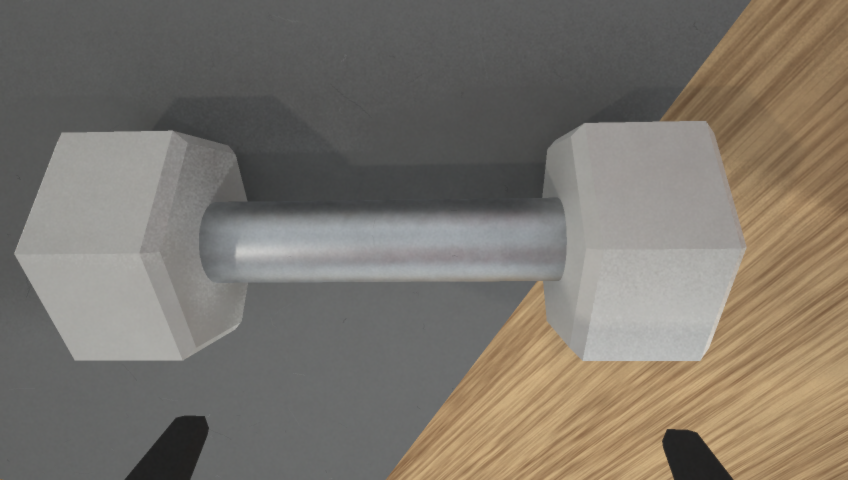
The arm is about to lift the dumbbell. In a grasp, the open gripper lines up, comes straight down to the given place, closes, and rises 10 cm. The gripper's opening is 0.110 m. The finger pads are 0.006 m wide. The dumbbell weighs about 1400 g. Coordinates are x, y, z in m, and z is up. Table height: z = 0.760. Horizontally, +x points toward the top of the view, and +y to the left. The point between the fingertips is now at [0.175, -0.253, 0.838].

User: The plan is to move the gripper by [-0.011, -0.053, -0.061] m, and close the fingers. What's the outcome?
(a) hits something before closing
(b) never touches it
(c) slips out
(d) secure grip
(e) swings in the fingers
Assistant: c

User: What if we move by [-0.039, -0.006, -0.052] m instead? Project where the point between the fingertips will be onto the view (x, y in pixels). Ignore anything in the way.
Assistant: [450, 376]

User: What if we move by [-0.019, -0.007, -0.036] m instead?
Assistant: [455, 369]
